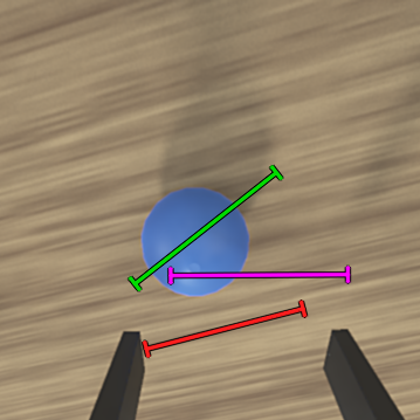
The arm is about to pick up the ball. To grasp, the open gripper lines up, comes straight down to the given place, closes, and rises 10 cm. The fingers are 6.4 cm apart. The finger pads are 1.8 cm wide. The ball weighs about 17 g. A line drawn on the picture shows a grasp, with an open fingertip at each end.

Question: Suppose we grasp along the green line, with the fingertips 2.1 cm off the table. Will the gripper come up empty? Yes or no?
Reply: No
